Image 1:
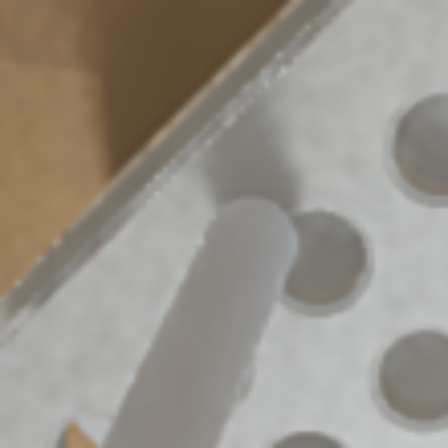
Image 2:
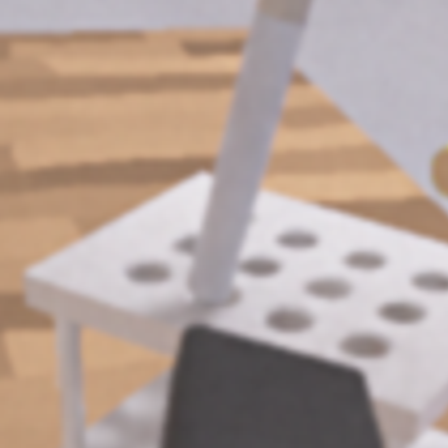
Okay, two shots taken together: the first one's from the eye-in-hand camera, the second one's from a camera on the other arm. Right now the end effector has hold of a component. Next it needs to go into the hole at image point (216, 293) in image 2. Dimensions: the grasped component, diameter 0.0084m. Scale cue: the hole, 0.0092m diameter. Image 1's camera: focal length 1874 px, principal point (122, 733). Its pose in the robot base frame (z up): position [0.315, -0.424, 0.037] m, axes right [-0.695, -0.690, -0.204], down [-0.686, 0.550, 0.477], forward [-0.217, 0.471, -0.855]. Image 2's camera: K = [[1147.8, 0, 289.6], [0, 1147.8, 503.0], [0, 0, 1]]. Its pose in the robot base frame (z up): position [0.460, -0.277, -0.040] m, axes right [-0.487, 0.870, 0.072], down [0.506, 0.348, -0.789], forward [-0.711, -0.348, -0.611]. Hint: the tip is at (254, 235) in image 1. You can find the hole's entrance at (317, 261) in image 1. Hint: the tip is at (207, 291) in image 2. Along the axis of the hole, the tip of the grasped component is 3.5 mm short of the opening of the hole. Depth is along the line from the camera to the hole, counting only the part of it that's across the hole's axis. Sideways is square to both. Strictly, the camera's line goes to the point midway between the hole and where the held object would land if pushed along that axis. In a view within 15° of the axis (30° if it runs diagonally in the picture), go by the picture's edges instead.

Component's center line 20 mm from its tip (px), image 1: (208, 338)
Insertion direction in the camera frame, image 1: [0.20, -0.48, 0.85]
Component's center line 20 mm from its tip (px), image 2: (234, 190)
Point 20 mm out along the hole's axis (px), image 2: (219, 192)
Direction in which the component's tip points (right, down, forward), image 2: [-0.27, 0.76, 0.59]
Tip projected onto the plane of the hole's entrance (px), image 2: (206, 309)
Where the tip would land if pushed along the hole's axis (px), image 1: (260, 226)
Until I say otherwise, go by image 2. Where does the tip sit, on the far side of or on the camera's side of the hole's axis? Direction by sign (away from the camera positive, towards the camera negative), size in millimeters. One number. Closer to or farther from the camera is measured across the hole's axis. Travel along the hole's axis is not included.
-6.1
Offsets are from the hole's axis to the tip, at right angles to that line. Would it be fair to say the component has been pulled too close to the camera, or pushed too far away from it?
pulled
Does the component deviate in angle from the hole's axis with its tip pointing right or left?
Left
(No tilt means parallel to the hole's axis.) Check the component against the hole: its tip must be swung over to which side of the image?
Right
